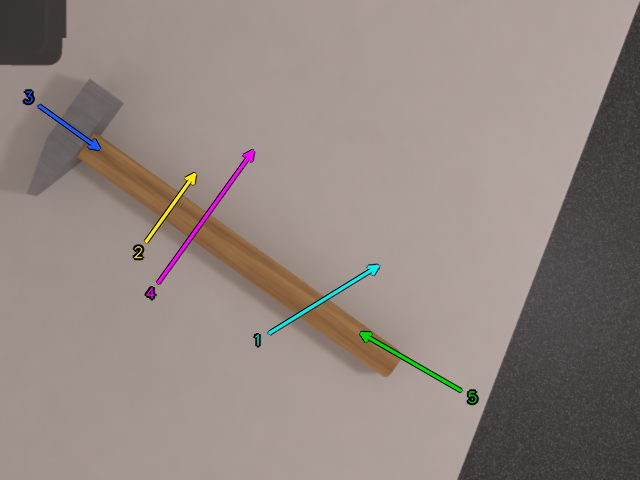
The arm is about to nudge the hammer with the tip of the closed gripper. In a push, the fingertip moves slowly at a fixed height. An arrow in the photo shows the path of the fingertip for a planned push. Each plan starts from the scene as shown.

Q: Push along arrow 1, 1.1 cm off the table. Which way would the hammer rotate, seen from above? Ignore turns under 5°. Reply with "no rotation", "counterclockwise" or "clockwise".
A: counterclockwise

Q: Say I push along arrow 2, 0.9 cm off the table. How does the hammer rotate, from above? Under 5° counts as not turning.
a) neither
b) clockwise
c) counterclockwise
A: c

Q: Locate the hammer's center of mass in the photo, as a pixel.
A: [103, 152]

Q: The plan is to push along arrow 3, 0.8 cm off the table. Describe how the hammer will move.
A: It slides along with almost no turn.

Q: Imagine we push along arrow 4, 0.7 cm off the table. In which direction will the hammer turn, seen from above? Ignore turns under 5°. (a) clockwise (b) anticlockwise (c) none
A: b
